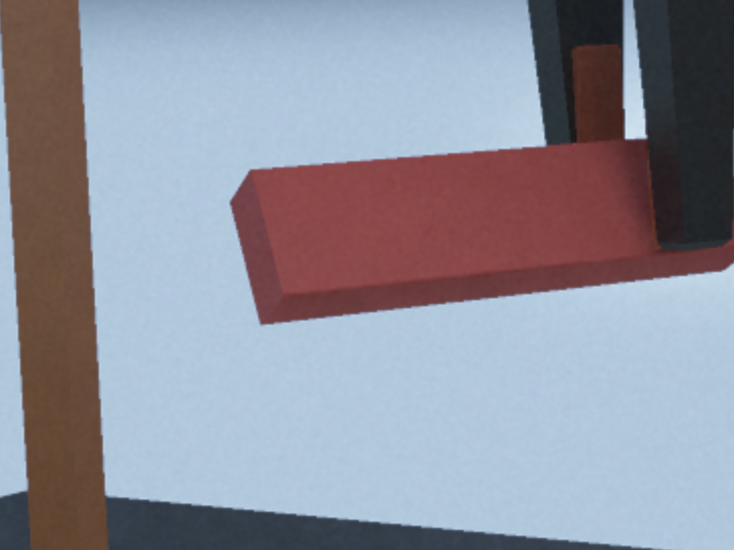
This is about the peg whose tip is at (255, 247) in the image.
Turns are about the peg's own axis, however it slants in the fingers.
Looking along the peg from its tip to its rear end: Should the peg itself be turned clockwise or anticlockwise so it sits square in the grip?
Clockwise

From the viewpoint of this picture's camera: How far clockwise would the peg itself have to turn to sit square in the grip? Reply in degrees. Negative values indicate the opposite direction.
26
